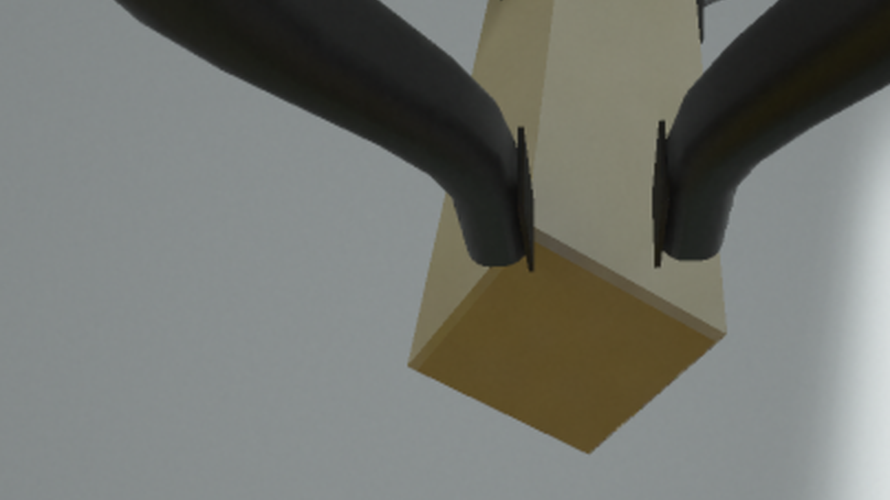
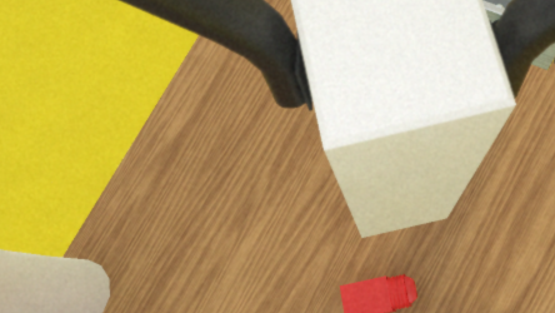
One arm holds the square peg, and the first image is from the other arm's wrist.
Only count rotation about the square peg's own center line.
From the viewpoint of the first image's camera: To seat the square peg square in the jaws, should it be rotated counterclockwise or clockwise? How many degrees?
Counterclockwise, 13°

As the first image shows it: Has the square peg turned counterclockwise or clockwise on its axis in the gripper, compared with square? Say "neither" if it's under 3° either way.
Clockwise

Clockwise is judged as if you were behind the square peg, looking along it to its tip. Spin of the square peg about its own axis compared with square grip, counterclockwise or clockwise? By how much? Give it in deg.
Counterclockwise, 13°

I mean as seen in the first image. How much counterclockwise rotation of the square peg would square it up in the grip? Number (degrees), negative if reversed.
13

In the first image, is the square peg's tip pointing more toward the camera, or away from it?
Toward

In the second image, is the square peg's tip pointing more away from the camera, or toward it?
Away
